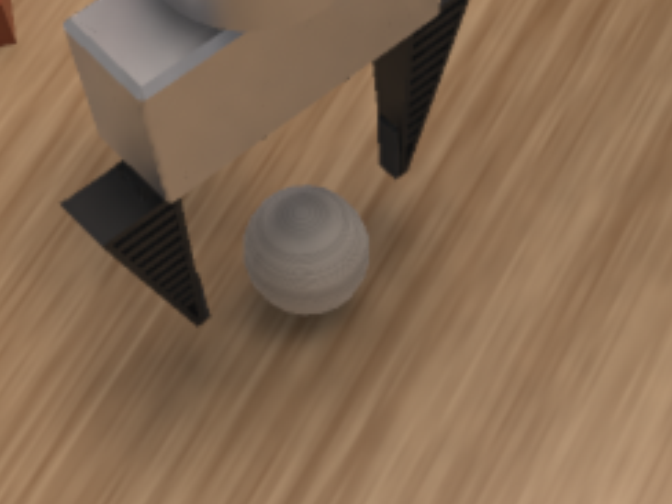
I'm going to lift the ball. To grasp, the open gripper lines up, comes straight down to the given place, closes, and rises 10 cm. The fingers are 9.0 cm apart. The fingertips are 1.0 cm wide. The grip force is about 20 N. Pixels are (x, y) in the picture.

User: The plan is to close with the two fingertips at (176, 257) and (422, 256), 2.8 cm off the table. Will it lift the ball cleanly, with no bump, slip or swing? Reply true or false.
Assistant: true
